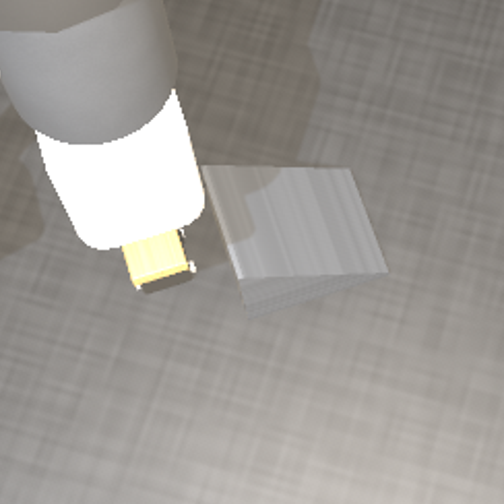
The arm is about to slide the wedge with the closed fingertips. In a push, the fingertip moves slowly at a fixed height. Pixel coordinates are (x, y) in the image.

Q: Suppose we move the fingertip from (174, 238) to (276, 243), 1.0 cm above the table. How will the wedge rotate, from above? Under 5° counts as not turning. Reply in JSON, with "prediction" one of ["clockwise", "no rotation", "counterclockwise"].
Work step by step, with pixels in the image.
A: In the image, it goes mostly right.
The center of mass is at (277, 236). Projected to the push's height, it's at (278, 240).
The push's line passes through the center of mass.
Pushing right, through the center of mass, slides it with almost no turn.
Answer: {"prediction": "no rotation"}
